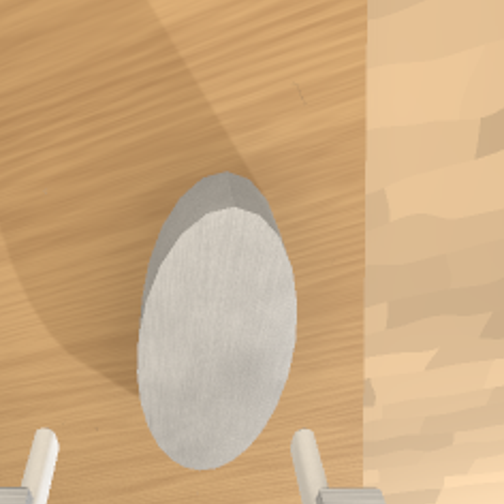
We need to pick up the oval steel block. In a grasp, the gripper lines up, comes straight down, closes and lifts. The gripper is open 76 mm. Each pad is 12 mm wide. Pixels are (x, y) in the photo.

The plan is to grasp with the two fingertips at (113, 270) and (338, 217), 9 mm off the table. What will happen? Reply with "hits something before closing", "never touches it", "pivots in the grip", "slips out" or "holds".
slips out
